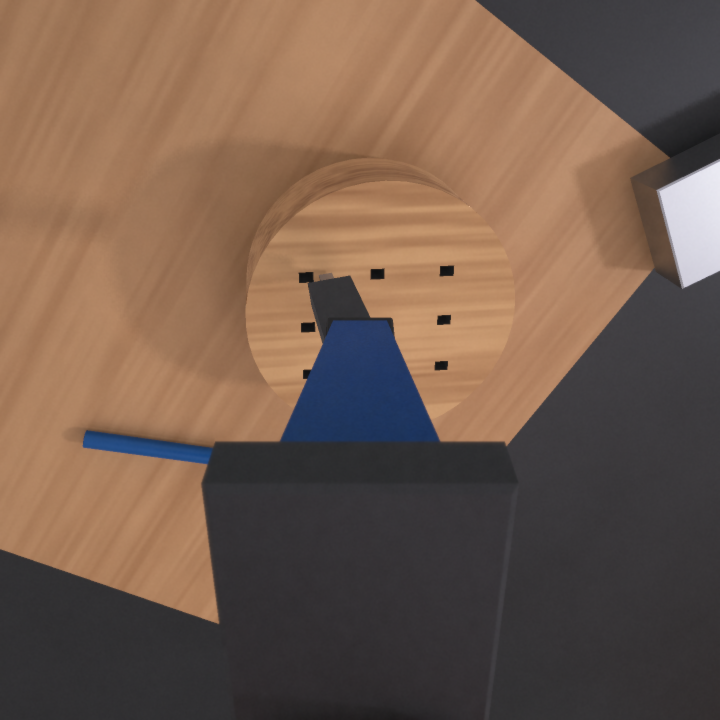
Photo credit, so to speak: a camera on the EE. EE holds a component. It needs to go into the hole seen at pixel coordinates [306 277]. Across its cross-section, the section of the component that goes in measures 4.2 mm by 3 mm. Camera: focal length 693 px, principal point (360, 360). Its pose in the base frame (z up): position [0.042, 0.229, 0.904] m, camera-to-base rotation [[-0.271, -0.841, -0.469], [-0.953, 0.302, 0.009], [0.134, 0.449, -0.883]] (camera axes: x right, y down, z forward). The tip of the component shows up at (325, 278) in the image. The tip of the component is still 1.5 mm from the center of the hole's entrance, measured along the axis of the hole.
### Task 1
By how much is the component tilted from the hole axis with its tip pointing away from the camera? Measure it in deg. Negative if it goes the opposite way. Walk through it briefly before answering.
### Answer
If it were straight, the component would be seen about 21° from end-on
It's seen about 20° from end-on
Its rear end leans 21 - 20 = 1° towards the camera, so its tip points away from the camera
Answer: 1

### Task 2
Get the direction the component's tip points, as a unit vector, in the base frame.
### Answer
[-0.01, 0.04, -1.00]

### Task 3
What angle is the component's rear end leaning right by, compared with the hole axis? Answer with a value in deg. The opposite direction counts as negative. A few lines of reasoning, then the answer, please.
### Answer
Tip at (325, 278)
30 mm back along its center line: (339, 313)
If it were straight, that would be at (335, 316)
The difference has a component of 4.1 px right
At about 3.67 px/mm, that's 4.1 / 3.67 = 1.1 mm
Its rear end leans asin(1.1 / 30) = 2° that way, so its tip points left
Answer: 2

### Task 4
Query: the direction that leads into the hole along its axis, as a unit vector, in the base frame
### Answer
[0.00, 0.00, -1.00]

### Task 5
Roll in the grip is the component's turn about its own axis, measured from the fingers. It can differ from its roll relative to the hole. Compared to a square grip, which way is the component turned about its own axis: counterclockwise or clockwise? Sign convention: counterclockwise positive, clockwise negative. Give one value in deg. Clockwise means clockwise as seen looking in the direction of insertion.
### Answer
7

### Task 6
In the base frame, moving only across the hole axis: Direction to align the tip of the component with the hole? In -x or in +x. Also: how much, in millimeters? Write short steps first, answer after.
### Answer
Move right ≈ -5.9 mm, along [-0.10, -1.00, 0.00]
Move away from the camera ≈ -1.1 mm, along [-1.00, 0.10, 0.00]
x: -5.9 × -0.1 + -1.1 × -1.0 = 1.7 mm
Answer: 1.7 mm +x

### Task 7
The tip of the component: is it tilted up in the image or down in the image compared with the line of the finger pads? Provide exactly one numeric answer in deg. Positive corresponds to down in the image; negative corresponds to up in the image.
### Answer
1

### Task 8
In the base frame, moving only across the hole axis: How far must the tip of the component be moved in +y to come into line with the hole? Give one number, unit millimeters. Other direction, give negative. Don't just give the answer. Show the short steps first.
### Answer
Move right ≈ -5.9 mm, along [-0.10, -1.00, 0.00]
Move away from the camera ≈ -1.1 mm, along [-1.00, 0.10, 0.00]
y: -5.9 × -1.0 + -1.1 × 0.1 = 5.8 mm
Answer: 5.8

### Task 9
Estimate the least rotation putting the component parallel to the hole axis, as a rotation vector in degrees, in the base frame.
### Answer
[-2, -1, 0]
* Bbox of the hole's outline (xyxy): [298, 271, 313, 283]
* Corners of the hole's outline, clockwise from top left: (298, 272), (313, 271), (313, 282), (299, 283)
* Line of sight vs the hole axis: 20°
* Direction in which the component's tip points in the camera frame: [-0.17, -0.43, 0.89]
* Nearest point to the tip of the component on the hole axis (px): (306, 279)
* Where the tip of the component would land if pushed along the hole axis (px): (325, 276)
